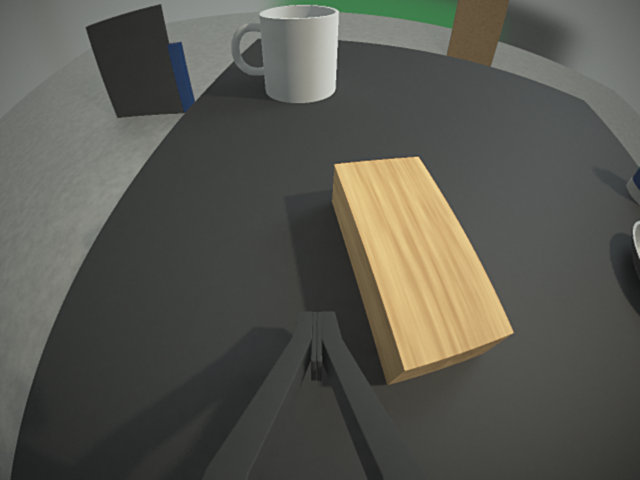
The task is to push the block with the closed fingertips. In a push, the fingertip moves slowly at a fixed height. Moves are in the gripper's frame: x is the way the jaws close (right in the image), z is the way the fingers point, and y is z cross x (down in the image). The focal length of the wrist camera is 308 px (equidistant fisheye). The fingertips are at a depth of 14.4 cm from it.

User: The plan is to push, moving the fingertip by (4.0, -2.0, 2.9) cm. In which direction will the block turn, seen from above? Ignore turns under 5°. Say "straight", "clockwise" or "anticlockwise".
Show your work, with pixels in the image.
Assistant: The push goes from (316, 321) to (391, 261).
In the image, it goes mostly right.
The center of mass is at (409, 255). Projected to the push's height, it's at (410, 251).
The push's line passes through the center of mass.
Pushing right, through the center of mass, slides it with almost no turn.
Answer: straight
